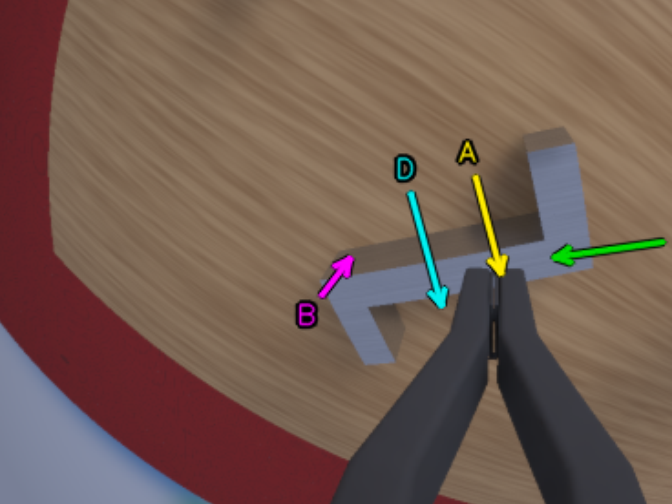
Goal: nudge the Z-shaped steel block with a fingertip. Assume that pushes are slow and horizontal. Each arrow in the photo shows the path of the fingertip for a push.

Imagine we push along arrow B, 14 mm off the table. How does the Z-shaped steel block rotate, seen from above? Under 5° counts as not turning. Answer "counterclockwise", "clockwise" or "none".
clockwise

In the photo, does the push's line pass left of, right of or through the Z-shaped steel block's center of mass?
Left of it

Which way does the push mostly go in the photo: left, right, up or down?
up

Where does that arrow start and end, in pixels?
From (321, 295) to (349, 259)
